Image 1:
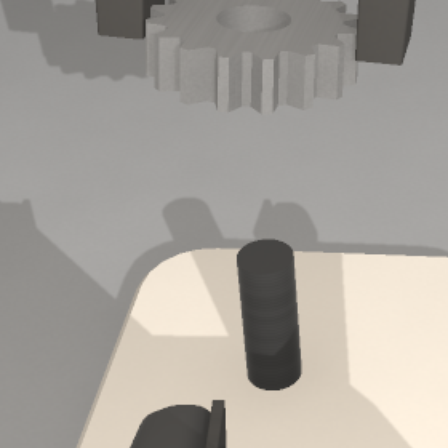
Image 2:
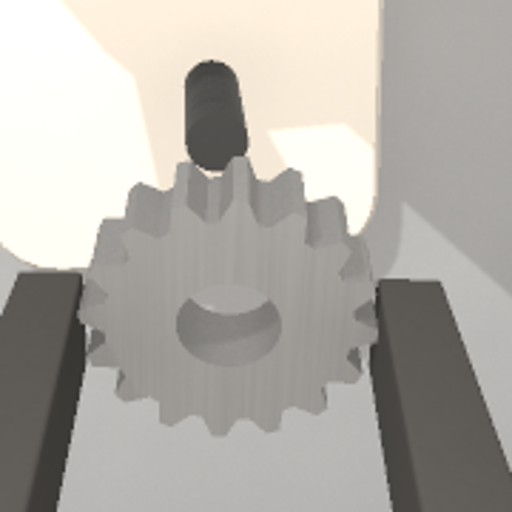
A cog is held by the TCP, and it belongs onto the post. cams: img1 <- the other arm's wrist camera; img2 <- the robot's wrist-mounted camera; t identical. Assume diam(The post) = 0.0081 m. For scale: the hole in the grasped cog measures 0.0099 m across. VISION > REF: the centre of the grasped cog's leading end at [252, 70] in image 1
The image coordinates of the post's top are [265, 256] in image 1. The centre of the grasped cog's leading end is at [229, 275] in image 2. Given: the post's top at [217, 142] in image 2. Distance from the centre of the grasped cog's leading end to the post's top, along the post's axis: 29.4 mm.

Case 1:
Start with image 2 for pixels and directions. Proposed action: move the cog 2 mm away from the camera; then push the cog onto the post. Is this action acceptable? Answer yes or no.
No. That move goes the wrong way. Tilt the cog's rear end 4.4° right and 7.8° toward the camera, pivoting on its leading end. Move the cog 2 mm toward the camera. Then slide it straight on.
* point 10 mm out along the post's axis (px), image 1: [260, 198]
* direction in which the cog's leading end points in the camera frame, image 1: [-0.06, 0.92, 0.38]
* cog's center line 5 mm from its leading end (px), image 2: [229, 309]
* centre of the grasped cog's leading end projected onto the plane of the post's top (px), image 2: [217, 155]
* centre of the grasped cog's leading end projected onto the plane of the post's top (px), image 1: [267, 248]

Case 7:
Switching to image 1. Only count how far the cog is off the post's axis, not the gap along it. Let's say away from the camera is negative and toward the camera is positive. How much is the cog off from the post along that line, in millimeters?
-2 mm

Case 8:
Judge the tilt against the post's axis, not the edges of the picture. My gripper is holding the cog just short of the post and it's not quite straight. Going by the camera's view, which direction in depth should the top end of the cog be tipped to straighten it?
Toward the camera

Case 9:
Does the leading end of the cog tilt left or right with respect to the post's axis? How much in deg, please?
left, 5.5°

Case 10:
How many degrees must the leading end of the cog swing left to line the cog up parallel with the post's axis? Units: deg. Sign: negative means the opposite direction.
-5.5
